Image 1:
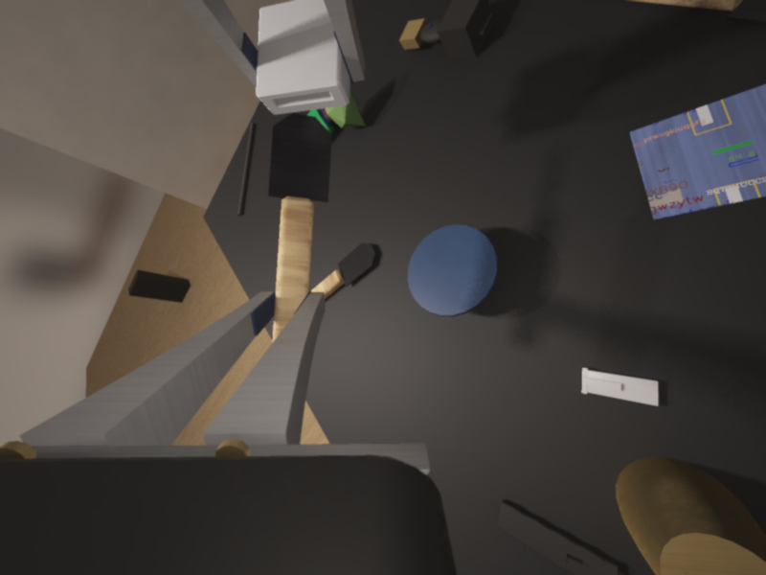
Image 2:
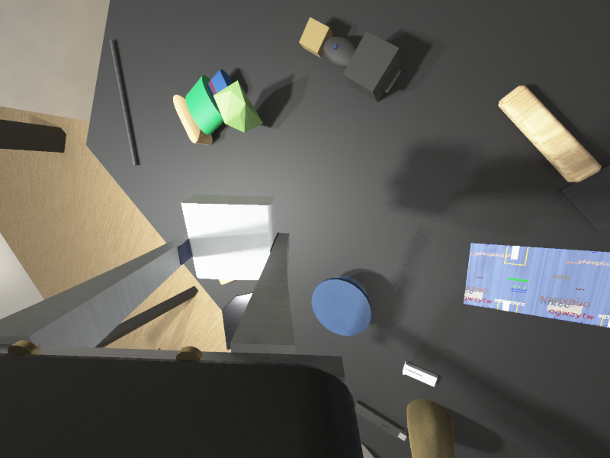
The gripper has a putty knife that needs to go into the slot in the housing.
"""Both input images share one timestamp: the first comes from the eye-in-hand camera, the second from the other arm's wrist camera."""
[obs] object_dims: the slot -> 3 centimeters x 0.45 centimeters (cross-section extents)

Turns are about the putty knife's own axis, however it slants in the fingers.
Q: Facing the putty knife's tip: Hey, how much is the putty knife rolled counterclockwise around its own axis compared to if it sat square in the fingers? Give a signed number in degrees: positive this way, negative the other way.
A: 11
